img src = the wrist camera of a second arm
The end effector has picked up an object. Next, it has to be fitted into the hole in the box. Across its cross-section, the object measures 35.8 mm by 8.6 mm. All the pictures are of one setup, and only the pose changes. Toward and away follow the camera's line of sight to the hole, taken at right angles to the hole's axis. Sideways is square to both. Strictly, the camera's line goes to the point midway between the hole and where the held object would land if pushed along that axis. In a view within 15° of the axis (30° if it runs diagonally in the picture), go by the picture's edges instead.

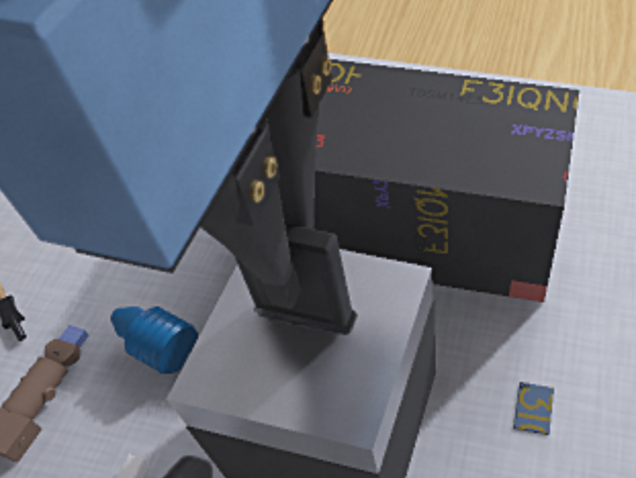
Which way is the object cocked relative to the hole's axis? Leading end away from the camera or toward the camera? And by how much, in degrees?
0.0 degrees
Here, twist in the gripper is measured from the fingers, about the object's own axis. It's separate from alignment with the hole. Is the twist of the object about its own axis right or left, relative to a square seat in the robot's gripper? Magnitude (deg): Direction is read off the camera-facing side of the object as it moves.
0.0 degrees
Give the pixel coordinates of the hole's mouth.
(305, 313)
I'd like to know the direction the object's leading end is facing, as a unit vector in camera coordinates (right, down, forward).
[0.01, 0.58, 0.81]
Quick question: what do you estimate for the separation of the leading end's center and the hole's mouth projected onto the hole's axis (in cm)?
0.2 cm

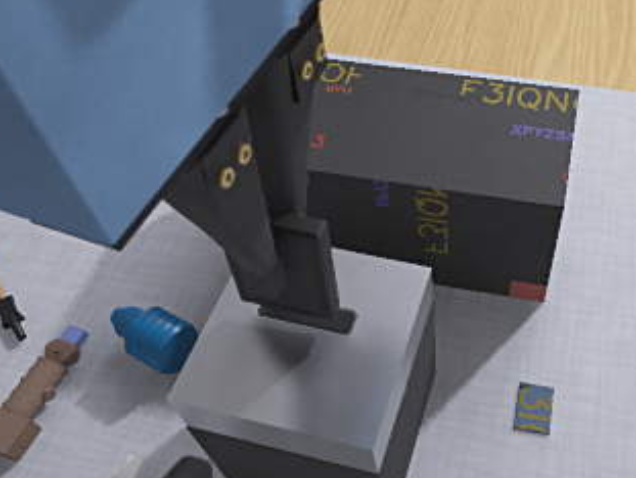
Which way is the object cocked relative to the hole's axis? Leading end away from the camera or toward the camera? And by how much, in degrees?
toward, 1.9 degrees
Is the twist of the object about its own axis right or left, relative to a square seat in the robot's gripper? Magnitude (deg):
right, 6.8 degrees
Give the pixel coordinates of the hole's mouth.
(305, 313)
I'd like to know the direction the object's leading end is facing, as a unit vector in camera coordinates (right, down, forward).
[-0.02, 0.62, 0.79]
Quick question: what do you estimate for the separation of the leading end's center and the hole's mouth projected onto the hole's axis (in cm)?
0.8 cm

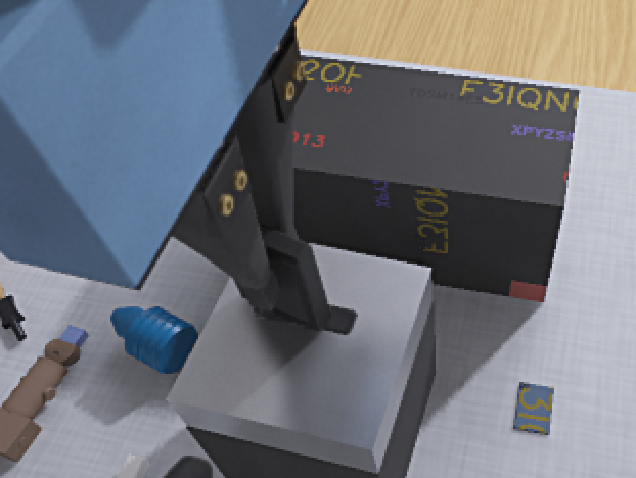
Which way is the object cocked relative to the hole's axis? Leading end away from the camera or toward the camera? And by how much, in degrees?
away, 1.8 degrees
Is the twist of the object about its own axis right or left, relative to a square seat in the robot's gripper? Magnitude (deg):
left, 11.5 degrees
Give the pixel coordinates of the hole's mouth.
(305, 313)
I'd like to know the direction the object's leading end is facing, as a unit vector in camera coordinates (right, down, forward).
[0.02, 0.55, 0.83]
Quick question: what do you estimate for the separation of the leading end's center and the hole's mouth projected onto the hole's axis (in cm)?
0.1 cm

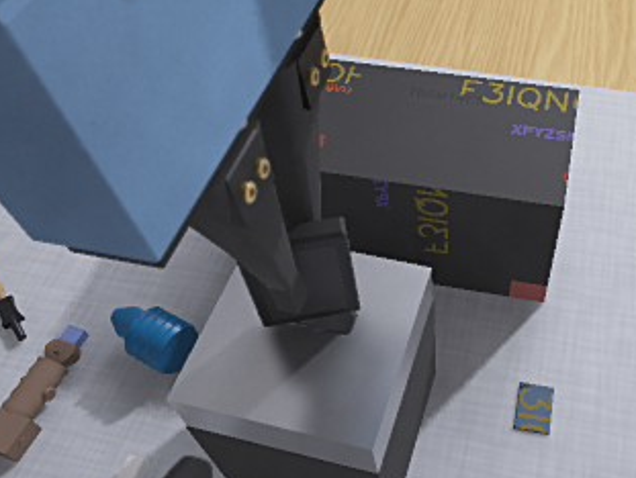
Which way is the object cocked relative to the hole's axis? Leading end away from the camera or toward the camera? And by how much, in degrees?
0.0 degrees
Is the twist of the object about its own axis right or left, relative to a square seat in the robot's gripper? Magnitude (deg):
right, 26.2 degrees
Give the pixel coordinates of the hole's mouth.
(305, 313)
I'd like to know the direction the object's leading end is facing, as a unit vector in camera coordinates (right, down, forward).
[0.01, 0.58, 0.81]
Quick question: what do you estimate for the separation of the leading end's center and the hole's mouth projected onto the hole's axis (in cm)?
0.3 cm

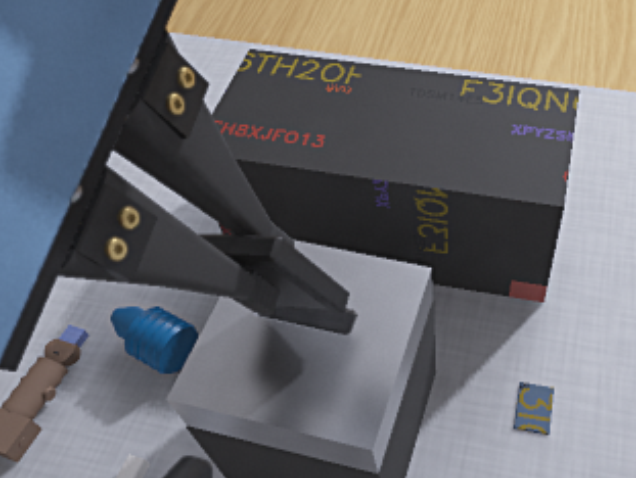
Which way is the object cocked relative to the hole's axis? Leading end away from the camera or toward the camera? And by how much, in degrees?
away, 1.8 degrees
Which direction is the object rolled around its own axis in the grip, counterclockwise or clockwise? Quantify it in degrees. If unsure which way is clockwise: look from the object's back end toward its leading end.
0.0 degrees
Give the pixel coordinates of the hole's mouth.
(305, 313)
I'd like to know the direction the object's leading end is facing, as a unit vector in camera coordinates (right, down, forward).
[0.36, 0.40, 0.84]
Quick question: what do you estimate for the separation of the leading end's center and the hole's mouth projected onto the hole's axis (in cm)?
0.9 cm
